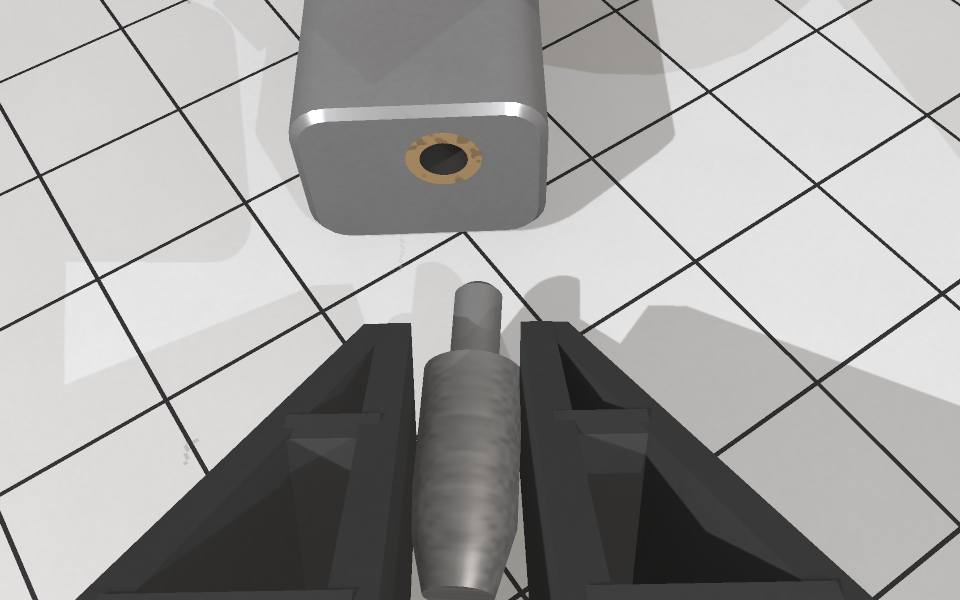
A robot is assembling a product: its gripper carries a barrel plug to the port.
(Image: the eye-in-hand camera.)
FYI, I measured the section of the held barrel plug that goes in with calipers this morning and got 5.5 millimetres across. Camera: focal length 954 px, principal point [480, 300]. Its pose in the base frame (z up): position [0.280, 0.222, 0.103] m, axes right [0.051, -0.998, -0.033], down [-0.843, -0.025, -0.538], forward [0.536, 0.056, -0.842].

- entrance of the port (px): [443, 159]
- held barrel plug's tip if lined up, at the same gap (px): [443, 259]
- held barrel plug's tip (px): [479, 290]
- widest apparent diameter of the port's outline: 48 px
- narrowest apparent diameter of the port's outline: 32 px
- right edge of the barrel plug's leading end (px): [495, 290]
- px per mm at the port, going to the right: 8.4
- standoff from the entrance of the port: 0.0144 m
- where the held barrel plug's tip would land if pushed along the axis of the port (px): [476, 192]

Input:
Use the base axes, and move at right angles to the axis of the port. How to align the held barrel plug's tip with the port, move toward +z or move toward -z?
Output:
+z

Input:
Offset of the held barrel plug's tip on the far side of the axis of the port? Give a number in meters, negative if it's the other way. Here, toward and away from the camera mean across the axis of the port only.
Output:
0.0063

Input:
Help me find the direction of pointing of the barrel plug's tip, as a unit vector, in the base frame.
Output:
[1.00, -0.01, 0.00]
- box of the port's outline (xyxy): [419, 142, 467, 174]
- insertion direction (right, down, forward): [-0.02, -0.84, 0.54]

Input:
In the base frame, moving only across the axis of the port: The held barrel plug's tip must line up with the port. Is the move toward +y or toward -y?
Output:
+y
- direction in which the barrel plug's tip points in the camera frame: [0.06, -0.84, 0.53]

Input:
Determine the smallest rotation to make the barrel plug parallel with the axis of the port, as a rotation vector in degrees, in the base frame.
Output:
[0, 0, 4]
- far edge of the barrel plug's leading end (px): [478, 298]
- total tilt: 4°
